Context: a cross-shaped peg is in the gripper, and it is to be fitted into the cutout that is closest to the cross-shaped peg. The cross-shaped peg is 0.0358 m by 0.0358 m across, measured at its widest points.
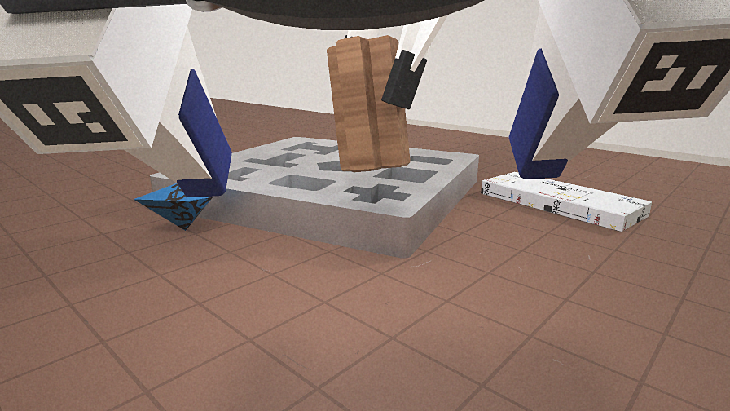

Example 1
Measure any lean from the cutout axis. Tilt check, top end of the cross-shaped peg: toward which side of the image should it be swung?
Right
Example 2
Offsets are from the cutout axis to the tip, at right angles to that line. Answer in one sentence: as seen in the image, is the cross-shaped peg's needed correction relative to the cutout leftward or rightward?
Its needed correction is rightward.
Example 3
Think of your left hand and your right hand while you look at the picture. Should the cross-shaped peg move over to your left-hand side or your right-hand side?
It should move over to the right-hand side.
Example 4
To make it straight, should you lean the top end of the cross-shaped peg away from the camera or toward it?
toward
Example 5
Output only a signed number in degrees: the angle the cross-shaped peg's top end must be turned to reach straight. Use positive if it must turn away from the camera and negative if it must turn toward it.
-10
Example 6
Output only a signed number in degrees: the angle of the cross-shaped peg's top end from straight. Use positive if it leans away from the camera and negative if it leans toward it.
10
